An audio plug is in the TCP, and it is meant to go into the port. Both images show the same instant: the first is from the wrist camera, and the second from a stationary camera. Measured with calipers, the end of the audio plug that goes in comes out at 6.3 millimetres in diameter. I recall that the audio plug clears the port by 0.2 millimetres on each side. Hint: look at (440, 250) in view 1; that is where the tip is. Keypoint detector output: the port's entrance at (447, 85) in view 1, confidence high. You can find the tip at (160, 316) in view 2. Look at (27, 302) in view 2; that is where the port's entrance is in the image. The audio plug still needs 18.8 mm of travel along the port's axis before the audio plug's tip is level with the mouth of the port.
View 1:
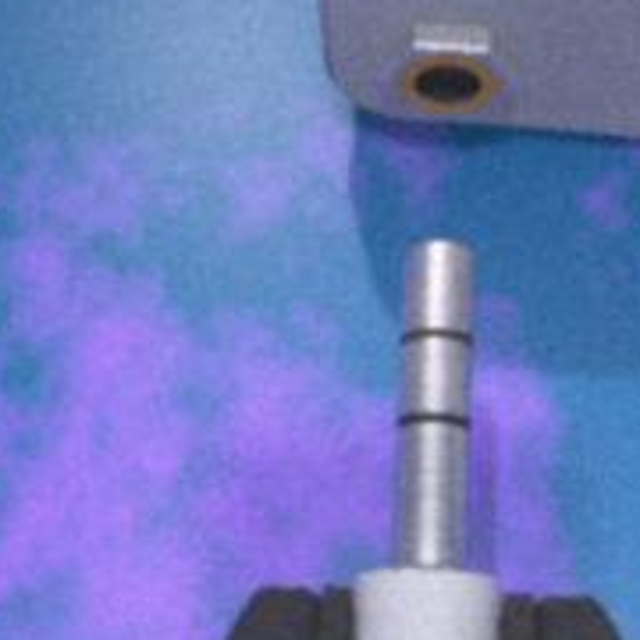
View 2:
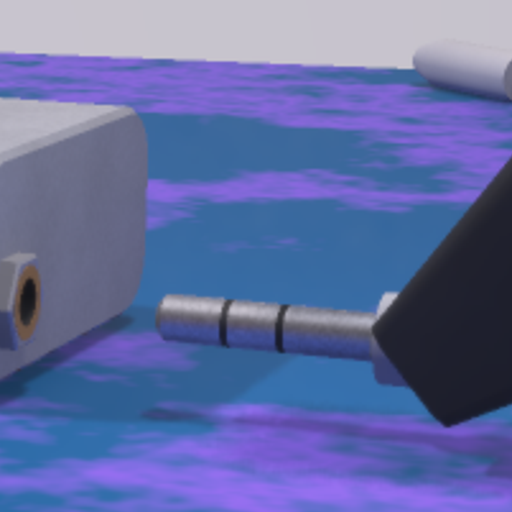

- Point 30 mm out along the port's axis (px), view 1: (436, 363)
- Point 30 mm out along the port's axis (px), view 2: (242, 323)
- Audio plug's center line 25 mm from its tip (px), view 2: (345, 334)
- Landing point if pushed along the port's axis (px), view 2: (27, 303)
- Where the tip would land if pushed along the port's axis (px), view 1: (447, 85)

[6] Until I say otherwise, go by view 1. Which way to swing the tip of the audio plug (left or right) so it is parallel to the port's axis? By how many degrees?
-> 0°
